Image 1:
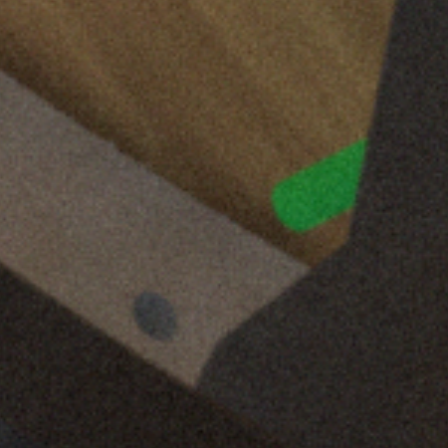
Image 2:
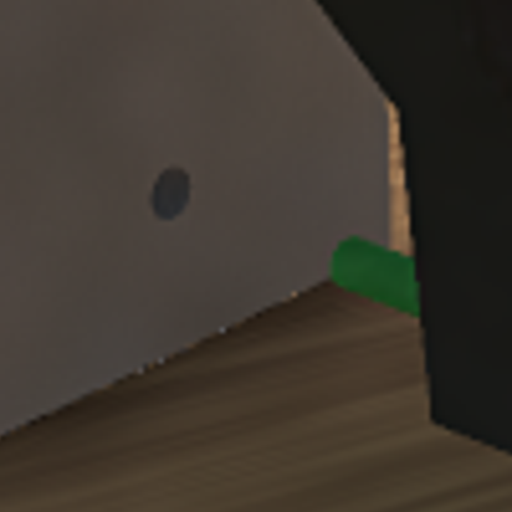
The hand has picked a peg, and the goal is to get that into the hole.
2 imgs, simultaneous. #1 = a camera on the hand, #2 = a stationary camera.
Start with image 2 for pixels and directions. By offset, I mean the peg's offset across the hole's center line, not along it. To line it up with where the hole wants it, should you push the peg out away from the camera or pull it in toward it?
Pull in

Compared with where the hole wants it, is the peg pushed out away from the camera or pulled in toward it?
Pushed out

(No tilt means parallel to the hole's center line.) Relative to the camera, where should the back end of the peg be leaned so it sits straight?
Away from the camera

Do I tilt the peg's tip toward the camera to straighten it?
Yes.

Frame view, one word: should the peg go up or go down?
up

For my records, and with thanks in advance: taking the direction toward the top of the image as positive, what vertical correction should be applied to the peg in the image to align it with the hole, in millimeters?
+1 mm
